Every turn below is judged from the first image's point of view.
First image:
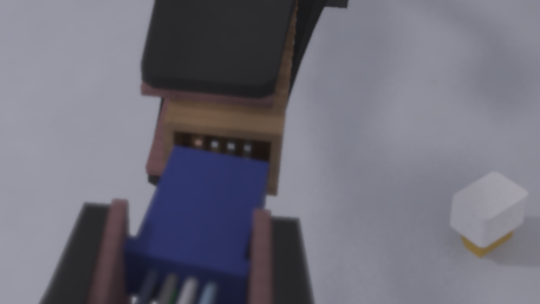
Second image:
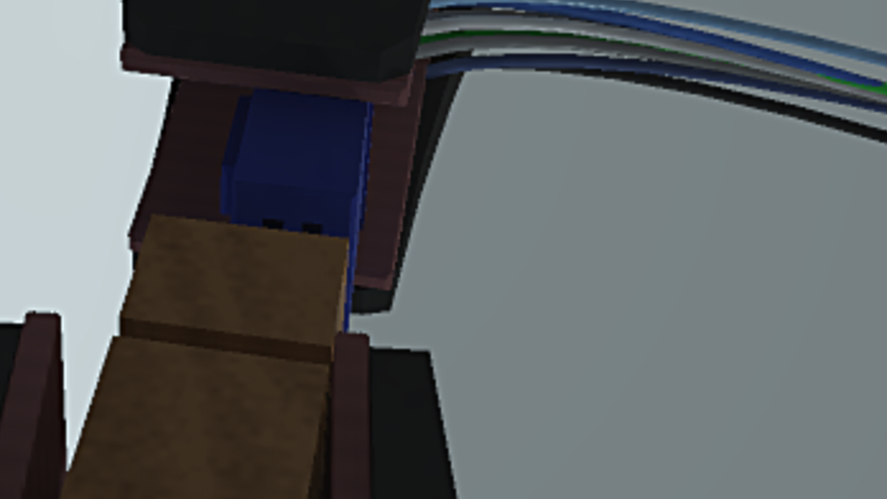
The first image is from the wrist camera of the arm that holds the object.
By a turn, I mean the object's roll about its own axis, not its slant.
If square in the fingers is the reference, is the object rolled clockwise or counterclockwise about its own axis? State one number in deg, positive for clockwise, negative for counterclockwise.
-0.3
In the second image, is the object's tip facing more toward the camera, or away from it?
toward
